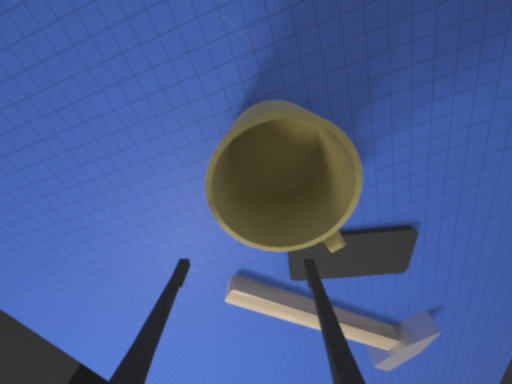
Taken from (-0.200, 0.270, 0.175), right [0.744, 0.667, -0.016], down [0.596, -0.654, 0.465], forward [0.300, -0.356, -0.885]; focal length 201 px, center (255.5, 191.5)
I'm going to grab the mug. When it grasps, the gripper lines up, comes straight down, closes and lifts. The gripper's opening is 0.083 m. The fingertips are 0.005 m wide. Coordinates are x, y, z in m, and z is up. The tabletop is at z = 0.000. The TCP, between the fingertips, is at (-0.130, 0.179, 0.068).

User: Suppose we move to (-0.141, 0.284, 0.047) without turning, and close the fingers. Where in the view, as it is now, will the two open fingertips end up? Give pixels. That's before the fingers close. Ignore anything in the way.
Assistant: (278, 138) and (412, 137)

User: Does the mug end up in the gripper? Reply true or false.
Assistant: true
